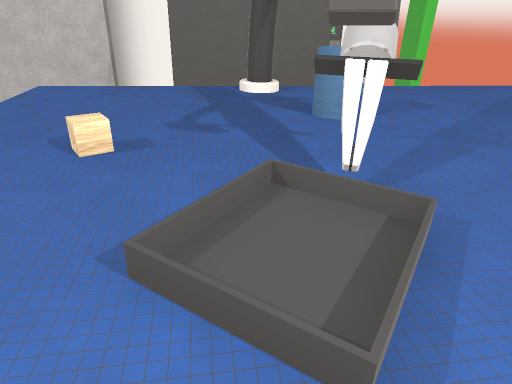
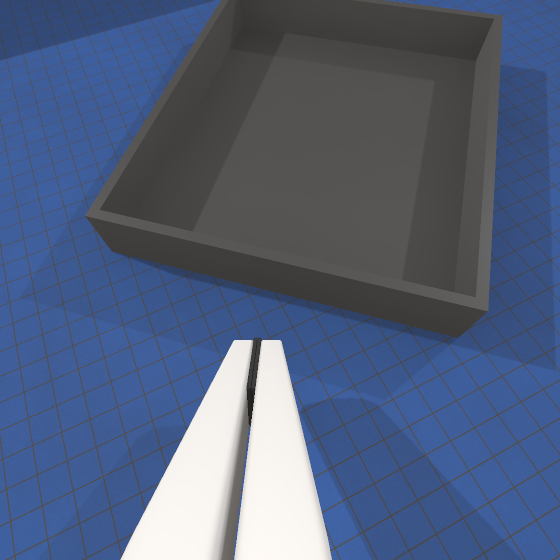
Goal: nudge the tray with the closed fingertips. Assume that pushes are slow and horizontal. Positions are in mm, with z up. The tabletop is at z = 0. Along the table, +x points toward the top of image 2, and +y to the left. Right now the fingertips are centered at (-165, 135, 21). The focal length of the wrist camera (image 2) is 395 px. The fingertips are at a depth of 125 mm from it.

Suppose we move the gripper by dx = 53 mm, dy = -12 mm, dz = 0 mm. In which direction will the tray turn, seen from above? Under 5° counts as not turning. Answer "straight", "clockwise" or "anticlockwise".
straight
